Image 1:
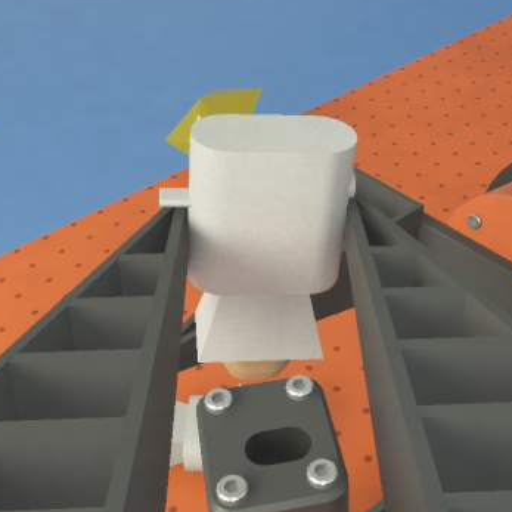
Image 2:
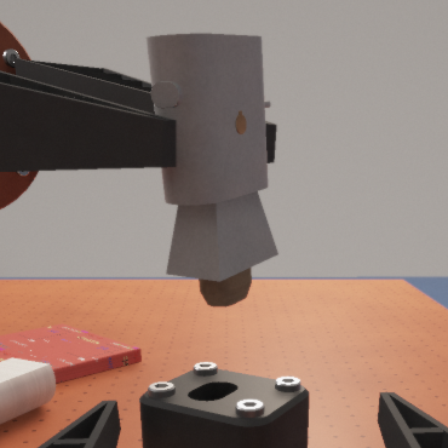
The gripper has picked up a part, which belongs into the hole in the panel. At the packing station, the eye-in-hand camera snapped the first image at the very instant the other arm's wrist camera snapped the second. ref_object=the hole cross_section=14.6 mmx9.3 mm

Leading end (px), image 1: (255, 366)
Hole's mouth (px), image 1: (278, 445)
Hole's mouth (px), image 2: (213, 390)
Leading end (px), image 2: (227, 299)
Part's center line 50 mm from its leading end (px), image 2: (208, 57)
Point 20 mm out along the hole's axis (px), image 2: (211, 310)
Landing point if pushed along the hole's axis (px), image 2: (228, 388)
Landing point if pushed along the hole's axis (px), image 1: (261, 440)
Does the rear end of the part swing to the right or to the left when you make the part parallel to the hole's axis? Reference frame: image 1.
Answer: Left
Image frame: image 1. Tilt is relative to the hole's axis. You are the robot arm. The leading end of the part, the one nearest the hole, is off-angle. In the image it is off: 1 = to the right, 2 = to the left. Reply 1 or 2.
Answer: 2
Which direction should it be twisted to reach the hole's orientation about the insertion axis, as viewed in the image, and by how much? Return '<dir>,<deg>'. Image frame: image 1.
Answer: counterclockwise,3
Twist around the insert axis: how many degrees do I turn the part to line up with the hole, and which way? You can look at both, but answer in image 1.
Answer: 3°, counterclockwise
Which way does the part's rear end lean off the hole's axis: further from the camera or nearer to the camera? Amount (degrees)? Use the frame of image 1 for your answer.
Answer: Further, 1°
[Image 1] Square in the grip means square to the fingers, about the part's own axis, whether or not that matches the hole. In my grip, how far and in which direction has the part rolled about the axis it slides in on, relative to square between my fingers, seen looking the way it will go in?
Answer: 5° counterclockwise
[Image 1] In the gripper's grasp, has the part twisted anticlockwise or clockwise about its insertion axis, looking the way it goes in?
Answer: Anticlockwise
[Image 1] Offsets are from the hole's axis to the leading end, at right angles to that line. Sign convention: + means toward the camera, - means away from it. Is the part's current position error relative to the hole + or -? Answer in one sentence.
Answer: The error is -.
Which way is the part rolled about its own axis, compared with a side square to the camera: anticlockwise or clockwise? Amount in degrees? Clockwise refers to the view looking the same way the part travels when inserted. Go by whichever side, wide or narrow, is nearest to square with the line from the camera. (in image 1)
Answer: Anticlockwise, 9°
